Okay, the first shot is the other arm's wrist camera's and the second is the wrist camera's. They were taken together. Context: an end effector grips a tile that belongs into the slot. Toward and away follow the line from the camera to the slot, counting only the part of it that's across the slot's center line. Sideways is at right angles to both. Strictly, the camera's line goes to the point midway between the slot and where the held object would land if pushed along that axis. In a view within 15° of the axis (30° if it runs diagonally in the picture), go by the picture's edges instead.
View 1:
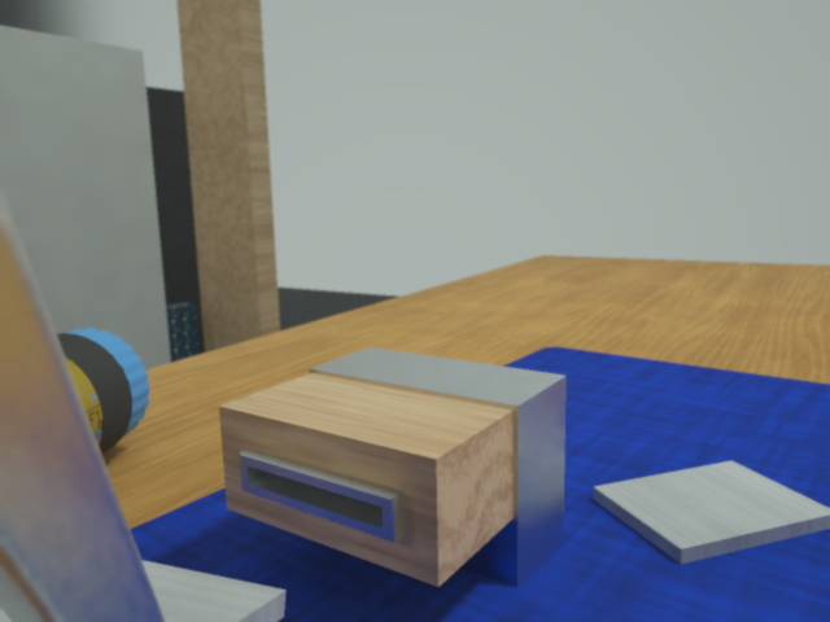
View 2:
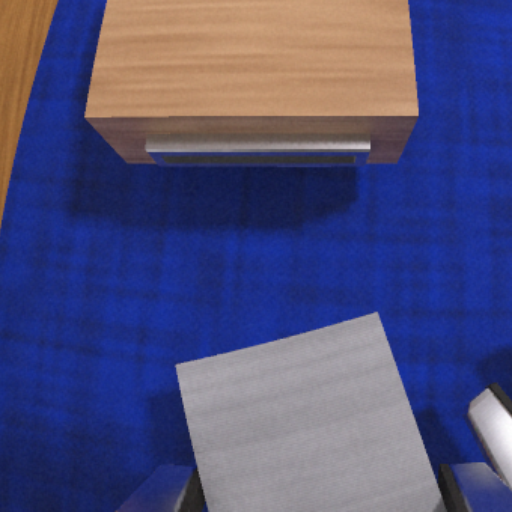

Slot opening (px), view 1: (310, 494)
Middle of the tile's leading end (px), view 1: (184, 581)
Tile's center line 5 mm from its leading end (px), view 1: (165, 591)
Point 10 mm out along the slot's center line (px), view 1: (276, 513)
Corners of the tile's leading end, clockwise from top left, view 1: (95, 550), (286, 589), (284, 616), (93, 573)
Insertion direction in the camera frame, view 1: [0.57, -0.16, 0.81]
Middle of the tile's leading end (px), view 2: (277, 342)
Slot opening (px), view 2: (257, 159)
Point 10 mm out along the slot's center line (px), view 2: (256, 208)
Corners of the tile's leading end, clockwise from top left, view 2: (175, 364), (377, 311), (376, 317), (181, 368)
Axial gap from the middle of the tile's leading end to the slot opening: 35.5 mm
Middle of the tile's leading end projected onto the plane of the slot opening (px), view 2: (279, 159)
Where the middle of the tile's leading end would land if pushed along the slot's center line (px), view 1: (324, 499)
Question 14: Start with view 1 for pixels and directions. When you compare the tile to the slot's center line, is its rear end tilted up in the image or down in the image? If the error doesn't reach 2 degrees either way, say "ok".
Up
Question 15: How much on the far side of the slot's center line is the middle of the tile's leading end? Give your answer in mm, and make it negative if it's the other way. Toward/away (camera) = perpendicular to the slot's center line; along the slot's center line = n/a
-3.5
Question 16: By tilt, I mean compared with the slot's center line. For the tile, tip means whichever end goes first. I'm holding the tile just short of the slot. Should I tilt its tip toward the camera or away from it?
Toward the camera.
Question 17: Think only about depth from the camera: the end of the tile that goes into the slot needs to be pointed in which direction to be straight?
Toward the camera
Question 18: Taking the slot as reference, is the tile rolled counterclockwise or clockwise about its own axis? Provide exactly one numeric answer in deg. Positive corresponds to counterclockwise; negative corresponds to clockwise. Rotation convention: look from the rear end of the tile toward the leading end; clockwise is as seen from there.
1
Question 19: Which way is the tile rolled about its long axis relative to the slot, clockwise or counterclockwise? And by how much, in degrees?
1 degree counterclockwise
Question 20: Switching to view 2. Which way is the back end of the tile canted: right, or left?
It's canted right.
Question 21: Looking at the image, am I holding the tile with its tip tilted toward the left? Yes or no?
Yes
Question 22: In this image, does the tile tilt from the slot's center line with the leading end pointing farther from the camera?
Yes
